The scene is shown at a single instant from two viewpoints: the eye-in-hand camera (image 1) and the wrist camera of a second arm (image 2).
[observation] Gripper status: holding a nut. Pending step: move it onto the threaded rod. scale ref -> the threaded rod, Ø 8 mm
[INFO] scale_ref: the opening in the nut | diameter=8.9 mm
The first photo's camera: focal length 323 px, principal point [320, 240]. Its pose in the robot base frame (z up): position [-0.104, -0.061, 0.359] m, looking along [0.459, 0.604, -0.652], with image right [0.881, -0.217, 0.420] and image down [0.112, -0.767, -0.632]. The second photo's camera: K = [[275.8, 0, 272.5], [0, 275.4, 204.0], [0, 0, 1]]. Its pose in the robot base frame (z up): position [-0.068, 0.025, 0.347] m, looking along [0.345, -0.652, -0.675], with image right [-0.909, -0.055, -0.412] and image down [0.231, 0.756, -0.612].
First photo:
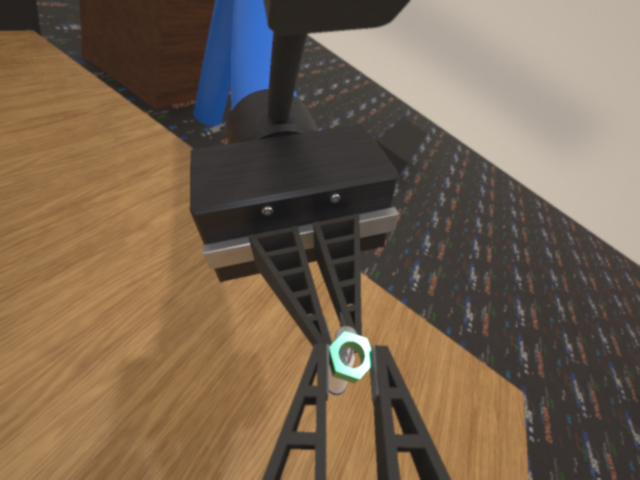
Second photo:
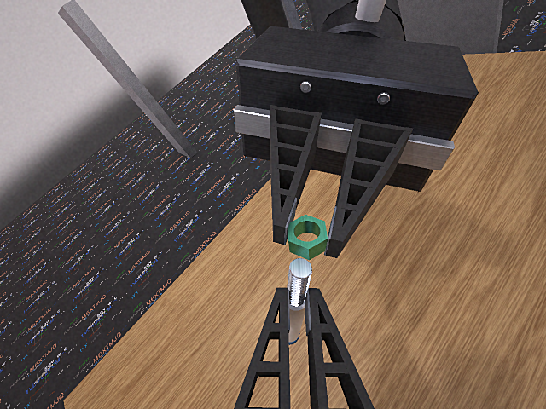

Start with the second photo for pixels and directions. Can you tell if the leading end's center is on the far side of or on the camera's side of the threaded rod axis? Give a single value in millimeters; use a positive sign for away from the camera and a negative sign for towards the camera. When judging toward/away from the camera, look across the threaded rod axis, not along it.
9.1
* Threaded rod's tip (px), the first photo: [346, 336]
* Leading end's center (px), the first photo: [347, 360]
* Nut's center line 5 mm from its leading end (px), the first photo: [350, 356]
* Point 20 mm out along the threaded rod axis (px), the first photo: [351, 312]
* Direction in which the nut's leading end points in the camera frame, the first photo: [-0.15, 0.60, 0.79]
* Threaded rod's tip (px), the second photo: [300, 267]
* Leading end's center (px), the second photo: [307, 242]
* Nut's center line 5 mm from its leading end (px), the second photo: [307, 234]
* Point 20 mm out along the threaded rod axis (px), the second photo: [307, 232]
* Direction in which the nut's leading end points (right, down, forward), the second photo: [0.12, 0.69, 0.71]
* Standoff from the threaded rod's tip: 2.1 mm
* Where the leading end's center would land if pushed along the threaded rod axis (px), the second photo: [306, 246]
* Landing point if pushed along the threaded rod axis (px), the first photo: [346, 362]
